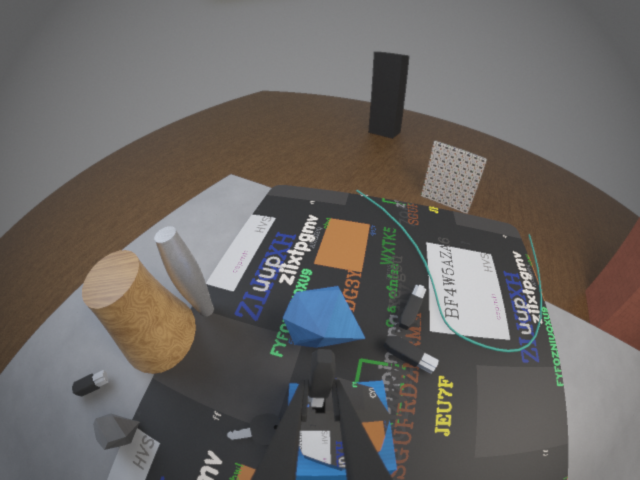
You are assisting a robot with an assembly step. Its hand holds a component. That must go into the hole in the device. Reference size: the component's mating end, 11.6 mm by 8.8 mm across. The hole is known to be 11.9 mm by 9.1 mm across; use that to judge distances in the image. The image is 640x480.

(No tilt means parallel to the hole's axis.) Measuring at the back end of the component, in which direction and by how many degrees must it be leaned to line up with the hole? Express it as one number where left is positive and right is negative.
+5°
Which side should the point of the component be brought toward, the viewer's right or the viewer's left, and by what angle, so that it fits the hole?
The viewer's right, 5°
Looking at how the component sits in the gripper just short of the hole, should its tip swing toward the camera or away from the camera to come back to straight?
Its tip should swing 3° away from the camera.
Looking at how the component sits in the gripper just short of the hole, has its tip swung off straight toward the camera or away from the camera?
Its tip has swung 3° toward the camera.
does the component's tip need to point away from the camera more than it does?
yes
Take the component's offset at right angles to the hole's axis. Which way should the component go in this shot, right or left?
It should go right.
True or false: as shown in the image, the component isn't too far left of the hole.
False
